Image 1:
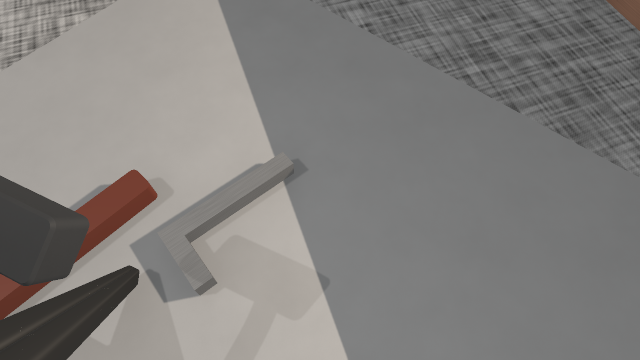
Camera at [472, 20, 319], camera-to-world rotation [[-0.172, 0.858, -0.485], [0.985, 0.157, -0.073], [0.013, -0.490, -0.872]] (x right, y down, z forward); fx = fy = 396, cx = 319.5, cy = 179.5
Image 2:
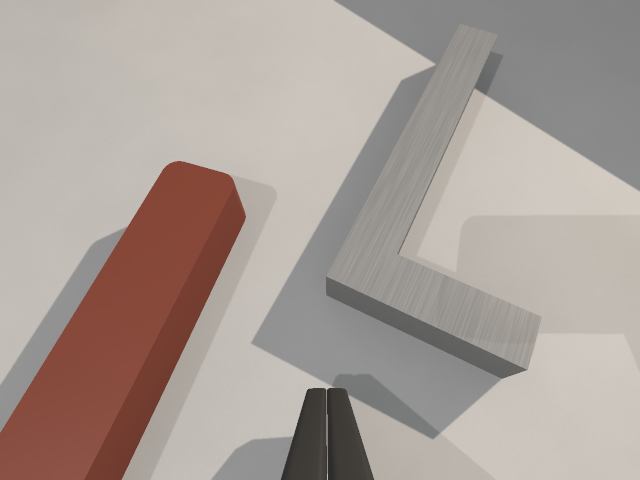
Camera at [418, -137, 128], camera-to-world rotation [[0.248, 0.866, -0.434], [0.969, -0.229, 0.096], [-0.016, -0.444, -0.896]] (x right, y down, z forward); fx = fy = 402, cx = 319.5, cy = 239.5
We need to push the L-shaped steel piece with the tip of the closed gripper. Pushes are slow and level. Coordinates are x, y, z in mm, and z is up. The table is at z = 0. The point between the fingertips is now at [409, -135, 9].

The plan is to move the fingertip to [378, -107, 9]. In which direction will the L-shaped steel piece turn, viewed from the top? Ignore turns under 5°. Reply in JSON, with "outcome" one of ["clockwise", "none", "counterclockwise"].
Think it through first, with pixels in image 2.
The push goes from [326, 404] to [386, 276].
In image 2, it goes mostly up.
The center of mass is at [427, 187].
The push's line passes through the center of mass.
Pushing up, through the center of mass, slides it with almost no turn.
Answer: {"outcome": "none"}
